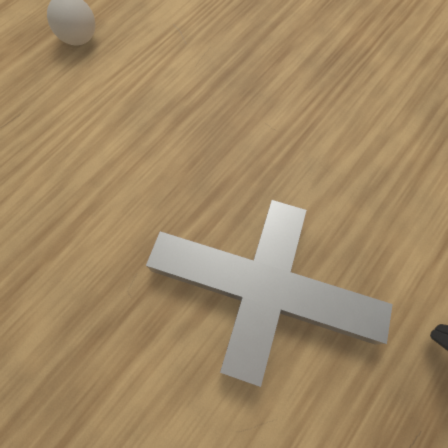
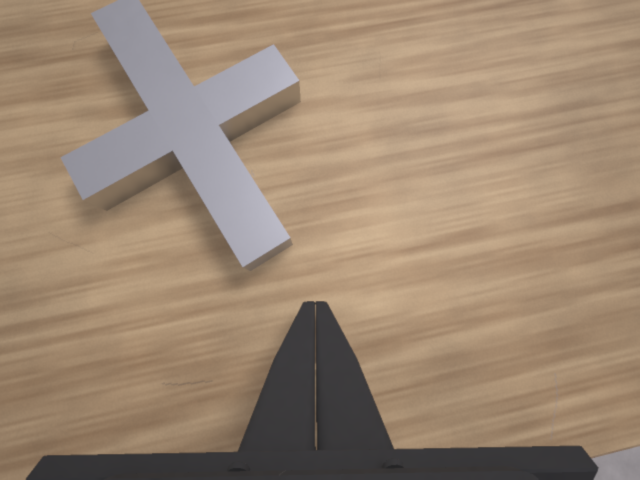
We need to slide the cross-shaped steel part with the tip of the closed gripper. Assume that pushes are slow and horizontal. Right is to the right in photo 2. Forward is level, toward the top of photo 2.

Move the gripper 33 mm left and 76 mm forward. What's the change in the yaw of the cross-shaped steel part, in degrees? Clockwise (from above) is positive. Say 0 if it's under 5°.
-10
